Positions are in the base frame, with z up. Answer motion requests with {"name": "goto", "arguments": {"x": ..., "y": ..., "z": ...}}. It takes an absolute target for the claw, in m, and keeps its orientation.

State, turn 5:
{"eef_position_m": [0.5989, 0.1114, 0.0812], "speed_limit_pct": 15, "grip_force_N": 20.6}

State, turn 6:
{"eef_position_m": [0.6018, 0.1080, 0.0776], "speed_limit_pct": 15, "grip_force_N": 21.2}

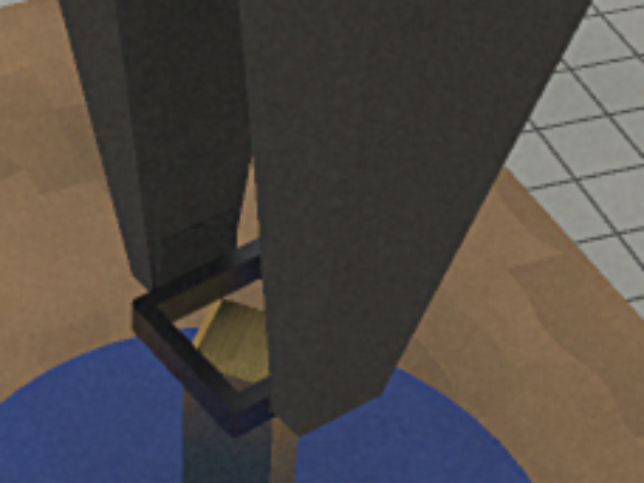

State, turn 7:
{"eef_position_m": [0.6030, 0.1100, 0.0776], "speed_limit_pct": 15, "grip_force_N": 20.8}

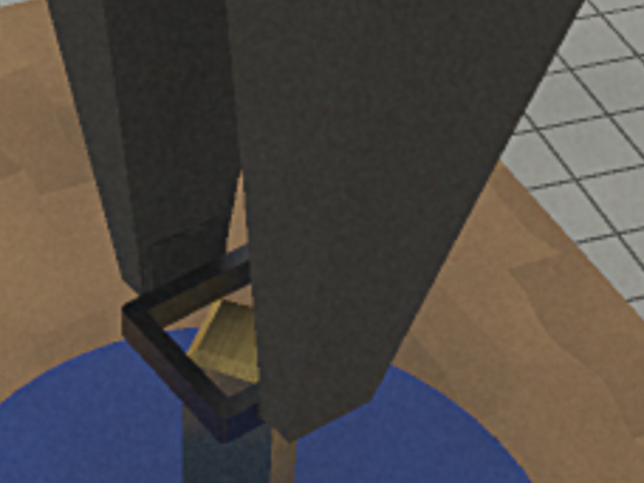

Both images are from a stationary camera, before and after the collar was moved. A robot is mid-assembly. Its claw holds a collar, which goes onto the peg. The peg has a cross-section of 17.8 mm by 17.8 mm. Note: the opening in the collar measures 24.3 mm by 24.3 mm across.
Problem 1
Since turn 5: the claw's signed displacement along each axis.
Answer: [0.0041, -0.0014, -0.0036]

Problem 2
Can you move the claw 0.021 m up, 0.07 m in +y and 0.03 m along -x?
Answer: {"name": "goto", "arguments": {"x": 0.5730, "y": 0.1800, "z": 0.0986}}
